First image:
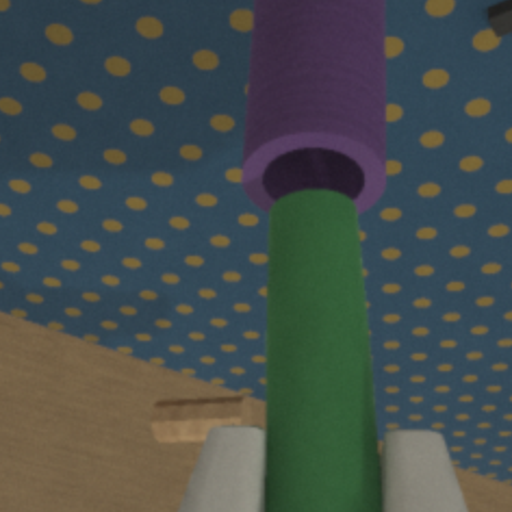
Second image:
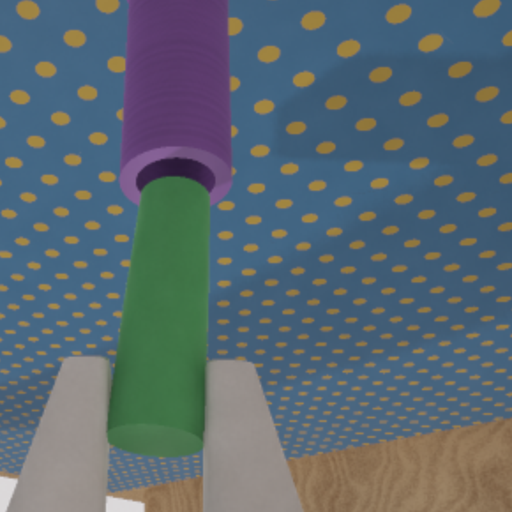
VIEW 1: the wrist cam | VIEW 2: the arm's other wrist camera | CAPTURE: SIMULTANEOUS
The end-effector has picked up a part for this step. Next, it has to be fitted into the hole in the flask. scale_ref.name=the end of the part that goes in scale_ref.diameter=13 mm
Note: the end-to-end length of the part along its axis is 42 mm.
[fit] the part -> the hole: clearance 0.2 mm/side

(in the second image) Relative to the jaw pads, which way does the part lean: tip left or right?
right
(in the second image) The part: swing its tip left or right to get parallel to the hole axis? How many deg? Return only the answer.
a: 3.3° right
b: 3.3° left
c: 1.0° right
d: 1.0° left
b
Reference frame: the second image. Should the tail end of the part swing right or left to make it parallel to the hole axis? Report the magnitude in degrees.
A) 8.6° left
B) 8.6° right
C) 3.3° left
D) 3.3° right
D
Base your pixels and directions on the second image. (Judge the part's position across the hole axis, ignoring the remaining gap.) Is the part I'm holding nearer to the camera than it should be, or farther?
It's nearer than it should be.
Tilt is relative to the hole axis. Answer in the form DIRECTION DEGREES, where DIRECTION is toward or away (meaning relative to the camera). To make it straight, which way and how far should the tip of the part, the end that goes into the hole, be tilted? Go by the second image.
toward 4.1
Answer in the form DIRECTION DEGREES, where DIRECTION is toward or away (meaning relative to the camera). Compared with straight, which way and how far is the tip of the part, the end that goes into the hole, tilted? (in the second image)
away 4.1
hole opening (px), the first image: (313, 181)
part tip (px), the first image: (312, 214)
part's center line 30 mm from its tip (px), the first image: (321, 434)
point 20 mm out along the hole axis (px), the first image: (309, 315)
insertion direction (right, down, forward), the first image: [0.05, -0.92, 0.39]
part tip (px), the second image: (175, 199)
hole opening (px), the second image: (175, 182)
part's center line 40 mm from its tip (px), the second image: (155, 428)
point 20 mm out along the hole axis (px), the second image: (173, 287)
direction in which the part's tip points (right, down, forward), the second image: [0.11, -0.89, 0.45]
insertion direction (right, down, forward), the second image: [0.05, -0.92, 0.39]
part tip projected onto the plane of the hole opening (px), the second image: (175, 178)
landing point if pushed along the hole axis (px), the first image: (313, 187)
